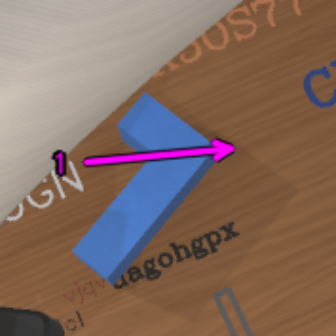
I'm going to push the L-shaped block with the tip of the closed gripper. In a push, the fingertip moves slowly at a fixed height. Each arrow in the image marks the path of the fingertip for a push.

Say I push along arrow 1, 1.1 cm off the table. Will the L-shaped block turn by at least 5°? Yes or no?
Yes
